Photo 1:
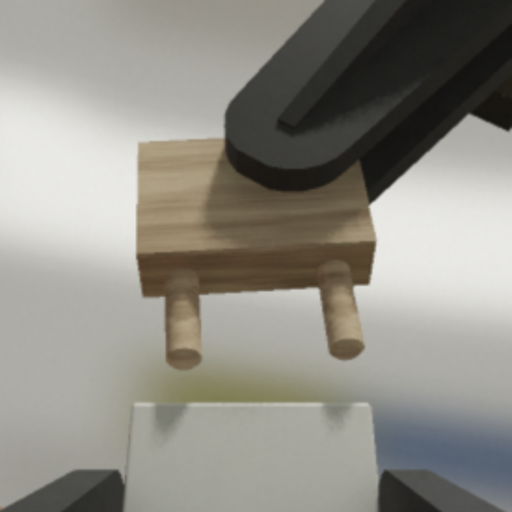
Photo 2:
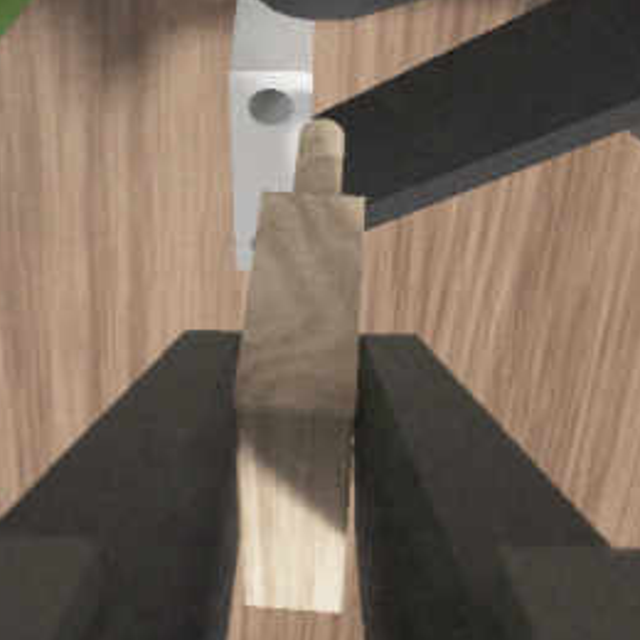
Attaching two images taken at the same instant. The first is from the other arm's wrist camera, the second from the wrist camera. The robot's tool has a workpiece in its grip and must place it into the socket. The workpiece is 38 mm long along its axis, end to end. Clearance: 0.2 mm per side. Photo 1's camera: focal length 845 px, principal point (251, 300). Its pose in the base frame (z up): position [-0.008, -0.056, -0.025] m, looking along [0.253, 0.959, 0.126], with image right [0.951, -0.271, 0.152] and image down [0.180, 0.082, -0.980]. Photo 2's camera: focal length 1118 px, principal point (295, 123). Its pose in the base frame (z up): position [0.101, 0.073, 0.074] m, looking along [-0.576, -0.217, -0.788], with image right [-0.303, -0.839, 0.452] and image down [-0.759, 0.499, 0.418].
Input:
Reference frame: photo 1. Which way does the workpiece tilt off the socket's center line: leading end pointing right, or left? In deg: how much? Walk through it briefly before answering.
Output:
Leading end at (266, 357)
30 mm back along its center line: (249, 195)
If it were straight, that would be at (263, 186)
The difference has a component of 14.5 px left
At about 6.68 px/mm, that's 14.5 / 6.68 = 2.2 mm
Its back end leans asin(2.2 / 30) = 4° that way, so its leading end points right
Answer: right, 4 deg

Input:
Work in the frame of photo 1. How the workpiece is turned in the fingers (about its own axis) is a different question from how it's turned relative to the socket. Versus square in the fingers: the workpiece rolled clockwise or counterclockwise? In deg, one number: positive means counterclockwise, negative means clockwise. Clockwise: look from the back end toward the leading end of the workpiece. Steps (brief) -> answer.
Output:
Across its leading end, its midline runs from (166, 363) to (364, 351)
Square in the fingers, that would run from (166, 363) to (364, 351)
So it's rolled about 0°
Answer: 0

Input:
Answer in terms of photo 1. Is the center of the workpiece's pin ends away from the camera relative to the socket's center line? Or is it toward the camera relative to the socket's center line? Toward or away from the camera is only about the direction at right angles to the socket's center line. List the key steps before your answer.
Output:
Photo 1: leading end at (266, 357), socket at (251, 418)
Photo 2: leading end at (319, 202), socket at (271, 179)
Let g be the gap along the axis, d the offset away from photo 1's camera, and s the offset to the right in photo 1
s ≈ 1.9 mm
In photo 1 it looks 7.8 mm out along the axis: 0.89 g - 0.46 d = 7.8
In photo 2 it looks 5.5 mm across the axis (right is positive): -1.0 d - 0.03 s = 5.5
Solving: g = 5.9 mm, d = -5.6 mm
Answer: toward

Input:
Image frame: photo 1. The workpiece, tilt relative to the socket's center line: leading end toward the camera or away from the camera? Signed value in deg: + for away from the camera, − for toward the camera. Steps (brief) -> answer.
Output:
Leading end at (266, 357)
30 mm back along its center line: (249, 195)
If it were straight, that would be at (263, 186)
The difference has a component of 8.2 px away from the camera
At about 4.56 px/mm, that's 8.2 / 4.56 = 1.8 mm
Its back end leans asin(1.8 / 30) = 3° that way, so its leading end points toward the camera
Answer: -3

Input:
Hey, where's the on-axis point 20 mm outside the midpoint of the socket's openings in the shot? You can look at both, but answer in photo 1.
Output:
(251, 294)

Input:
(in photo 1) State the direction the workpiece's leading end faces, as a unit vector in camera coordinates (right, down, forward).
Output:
[0.07, 0.78, -0.63]

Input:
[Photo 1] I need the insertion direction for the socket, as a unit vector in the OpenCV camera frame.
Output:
[0.00, 0.82, -0.58]

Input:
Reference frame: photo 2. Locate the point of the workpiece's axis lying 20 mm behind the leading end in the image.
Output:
(307, 348)

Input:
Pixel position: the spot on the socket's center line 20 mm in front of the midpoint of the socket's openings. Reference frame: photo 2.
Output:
(264, 307)

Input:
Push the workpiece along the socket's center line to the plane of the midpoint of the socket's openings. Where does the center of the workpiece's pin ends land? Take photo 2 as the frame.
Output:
(319, 168)

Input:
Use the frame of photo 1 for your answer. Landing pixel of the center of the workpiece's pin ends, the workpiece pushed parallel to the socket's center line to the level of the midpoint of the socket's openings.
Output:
(266, 398)

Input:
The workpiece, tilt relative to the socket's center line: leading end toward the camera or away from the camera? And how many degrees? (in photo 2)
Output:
toward, 4 deg

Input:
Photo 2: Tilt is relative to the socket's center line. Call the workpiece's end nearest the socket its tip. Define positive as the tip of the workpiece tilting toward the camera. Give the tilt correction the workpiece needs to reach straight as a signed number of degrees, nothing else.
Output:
-4

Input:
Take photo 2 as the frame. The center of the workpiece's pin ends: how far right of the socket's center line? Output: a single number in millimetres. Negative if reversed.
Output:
+5.6
